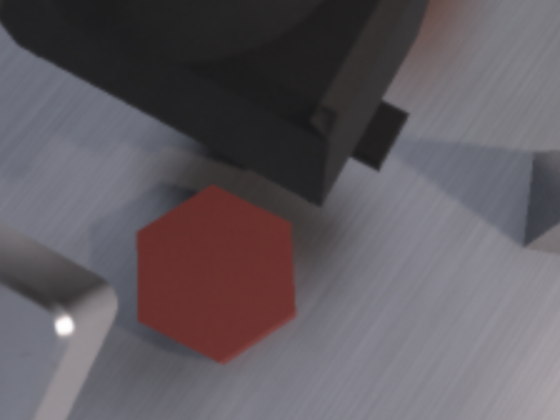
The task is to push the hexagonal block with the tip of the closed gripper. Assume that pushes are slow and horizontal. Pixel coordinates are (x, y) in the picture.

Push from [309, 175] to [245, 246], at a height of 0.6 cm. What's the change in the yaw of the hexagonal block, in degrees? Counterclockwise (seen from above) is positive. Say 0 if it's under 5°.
0
